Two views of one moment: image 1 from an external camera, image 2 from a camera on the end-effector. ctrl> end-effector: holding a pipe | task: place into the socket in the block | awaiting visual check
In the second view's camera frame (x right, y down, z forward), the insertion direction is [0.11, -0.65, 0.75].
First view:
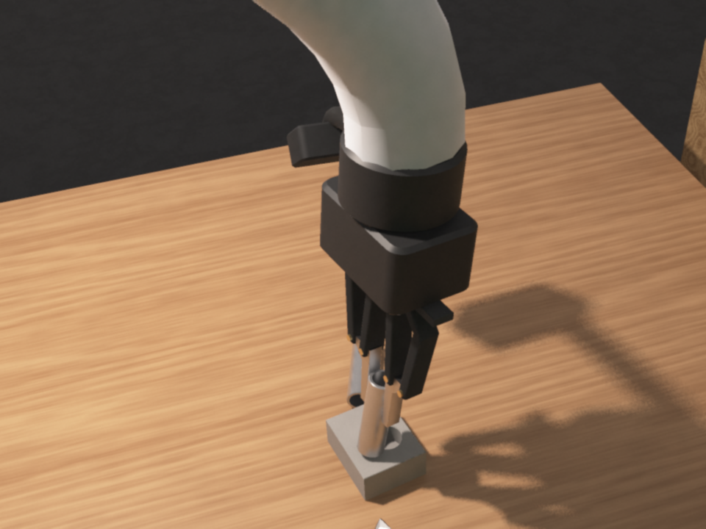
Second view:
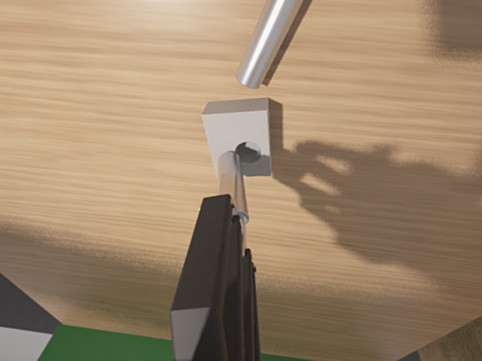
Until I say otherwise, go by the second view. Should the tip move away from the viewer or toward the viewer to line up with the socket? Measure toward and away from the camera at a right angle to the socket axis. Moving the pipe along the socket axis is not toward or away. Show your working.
The second view: tip at (229, 161), socket at (248, 153)
The first view: tip at (370, 447), socket at (387, 436)
Let g be the gap along the axis, d the offset away from the second view's camera, and s the offset to the right in the second view
s ≈ -13.2 mm
In the second view it looks 8.8 mm out along the axis: 0.57 g + 0.82 d + 0.05 s = 8.8
In the first view it looks -6.5 mm out along the axis: 0.64 g - 0.76 d + 0.14 s = -6.5
Solving: g = 3.5 mm, d = 9.1 mm
So: toward
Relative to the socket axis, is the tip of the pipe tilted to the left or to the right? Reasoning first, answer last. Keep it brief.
Tip at (229, 161)
10 mm back along its center line: (230, 169)
If it were straight, that would be at (227, 169)
The difference has a component of 2.3 px to the right
At about 1.3 px/mm, that's 2.3 / 1.3 = 1.8 mm
Its rear end leans asin(1.8 / 10) = 10° that way, so its tip points to the left
So: left
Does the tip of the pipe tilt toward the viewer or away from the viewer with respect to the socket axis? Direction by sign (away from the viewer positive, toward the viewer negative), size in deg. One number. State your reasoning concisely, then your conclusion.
Tip at (229, 161)
10 mm back along its center line: (230, 169)
If it were straight, that would be at (227, 169)
The difference has a component of 0.6 px toward the viewer
At about 1.0 px/mm, that's 0.6 / 1.0 = 0.6 mm
Its rear end leans asin(0.6 / 10) = 3° that way, so its tip points away from the viewer
So: 3
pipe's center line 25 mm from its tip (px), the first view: (375, 420)
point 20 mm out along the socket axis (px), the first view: (386, 417)
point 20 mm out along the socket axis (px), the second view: (245, 169)
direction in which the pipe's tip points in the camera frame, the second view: [-0.08, -0.63, 0.77]
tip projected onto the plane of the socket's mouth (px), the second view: (230, 159)
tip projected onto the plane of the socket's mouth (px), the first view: (370, 450)
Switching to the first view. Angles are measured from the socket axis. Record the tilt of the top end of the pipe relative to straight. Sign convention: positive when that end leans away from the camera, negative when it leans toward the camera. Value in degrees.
5°
